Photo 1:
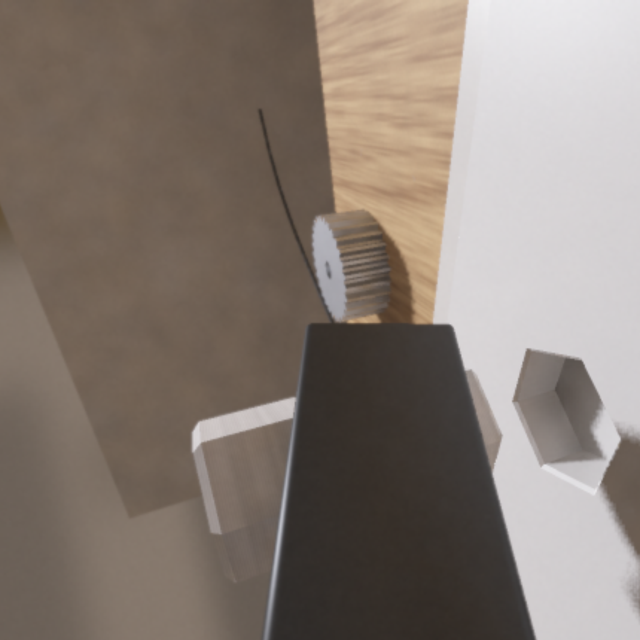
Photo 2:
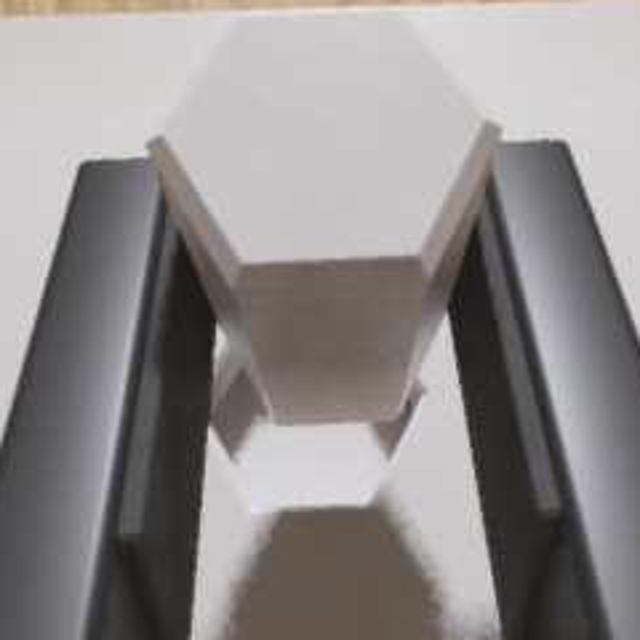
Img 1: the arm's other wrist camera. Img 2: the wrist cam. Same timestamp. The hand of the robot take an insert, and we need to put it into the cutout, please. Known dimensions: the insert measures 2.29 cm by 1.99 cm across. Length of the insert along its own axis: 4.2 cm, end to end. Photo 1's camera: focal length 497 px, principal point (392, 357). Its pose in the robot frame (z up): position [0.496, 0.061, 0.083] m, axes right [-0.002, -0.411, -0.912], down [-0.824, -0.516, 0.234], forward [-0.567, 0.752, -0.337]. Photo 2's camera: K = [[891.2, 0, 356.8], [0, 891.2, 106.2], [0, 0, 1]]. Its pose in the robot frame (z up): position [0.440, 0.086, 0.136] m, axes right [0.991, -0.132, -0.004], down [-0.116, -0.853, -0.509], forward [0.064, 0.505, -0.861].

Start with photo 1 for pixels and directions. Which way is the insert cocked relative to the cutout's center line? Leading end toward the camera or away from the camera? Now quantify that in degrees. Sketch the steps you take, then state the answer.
Leading end at (467, 420)
30 mm back along its center line: (291, 475)
If it were straight, that would be at (292, 476)
The difference has a component of 0.3 px toward the camera
At about 0.69 px/mm, that's 0.3 / 0.69 = 0.4 mm
Its rear end leans asin(0.4 / 30) = 1° that way, so its leading end points away from the camera
Answer: away, 1°
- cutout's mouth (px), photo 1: (558, 418)
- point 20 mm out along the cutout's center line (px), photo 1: (462, 451)
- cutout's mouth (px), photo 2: (309, 398)
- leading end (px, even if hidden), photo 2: (333, 325)
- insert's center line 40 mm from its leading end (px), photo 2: (325, 140)
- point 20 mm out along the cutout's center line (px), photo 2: (299, 351)
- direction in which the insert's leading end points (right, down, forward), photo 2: [-0.01, 0.51, 0.86]
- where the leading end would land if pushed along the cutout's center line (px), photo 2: (337, 369)
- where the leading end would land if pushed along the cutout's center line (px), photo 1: (551, 393)
